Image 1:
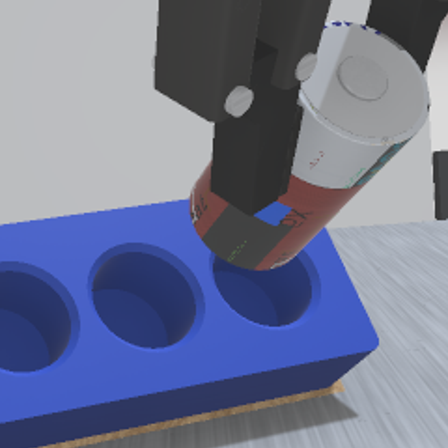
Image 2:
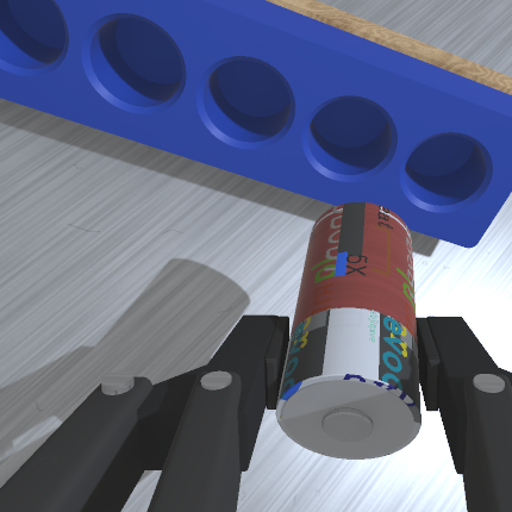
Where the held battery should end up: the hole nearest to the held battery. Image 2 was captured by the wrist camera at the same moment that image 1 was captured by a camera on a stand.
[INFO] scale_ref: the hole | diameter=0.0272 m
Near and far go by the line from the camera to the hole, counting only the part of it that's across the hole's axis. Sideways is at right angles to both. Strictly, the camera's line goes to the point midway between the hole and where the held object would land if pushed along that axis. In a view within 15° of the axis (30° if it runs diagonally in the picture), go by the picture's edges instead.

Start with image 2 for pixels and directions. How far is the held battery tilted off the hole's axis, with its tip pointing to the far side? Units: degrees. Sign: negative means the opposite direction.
-2
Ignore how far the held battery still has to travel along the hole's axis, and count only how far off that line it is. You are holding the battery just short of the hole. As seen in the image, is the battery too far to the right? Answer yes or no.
Yes
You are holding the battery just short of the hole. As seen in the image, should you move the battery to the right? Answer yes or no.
No
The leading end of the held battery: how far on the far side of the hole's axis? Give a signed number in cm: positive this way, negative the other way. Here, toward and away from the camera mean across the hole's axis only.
0.66
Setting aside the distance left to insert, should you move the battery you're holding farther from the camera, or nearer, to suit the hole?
Nearer
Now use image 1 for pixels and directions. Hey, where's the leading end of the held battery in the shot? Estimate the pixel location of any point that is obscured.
(246, 216)
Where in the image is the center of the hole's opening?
(146, 295)
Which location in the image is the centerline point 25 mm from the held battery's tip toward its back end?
(297, 155)
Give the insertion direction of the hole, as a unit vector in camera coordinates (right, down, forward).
[-0.20, 0.50, 0.84]
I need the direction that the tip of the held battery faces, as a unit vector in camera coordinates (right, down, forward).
[-0.17, 0.45, 0.88]
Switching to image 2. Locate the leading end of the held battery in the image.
(360, 242)
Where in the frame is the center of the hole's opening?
(349, 141)
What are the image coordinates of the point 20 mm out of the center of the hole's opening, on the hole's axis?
(349, 172)
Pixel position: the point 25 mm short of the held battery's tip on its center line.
(355, 316)
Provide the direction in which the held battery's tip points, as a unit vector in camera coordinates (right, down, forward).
[0.07, -0.58, 0.81]
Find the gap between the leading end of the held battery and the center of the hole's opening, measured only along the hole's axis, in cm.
4.48
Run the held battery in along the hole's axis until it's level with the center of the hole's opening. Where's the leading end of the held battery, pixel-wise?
(359, 159)
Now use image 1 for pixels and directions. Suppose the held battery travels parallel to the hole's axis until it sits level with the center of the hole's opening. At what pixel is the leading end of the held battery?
(172, 310)
